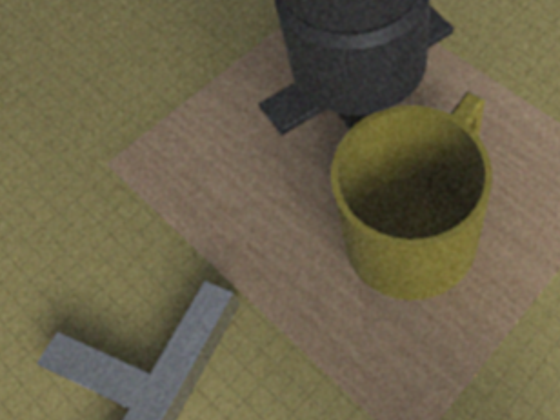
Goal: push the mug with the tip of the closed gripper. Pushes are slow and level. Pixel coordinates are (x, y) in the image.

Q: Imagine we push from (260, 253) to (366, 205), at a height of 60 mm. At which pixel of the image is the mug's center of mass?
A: (416, 203)

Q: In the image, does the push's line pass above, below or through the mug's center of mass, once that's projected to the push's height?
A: Through it

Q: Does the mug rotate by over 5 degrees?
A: No.
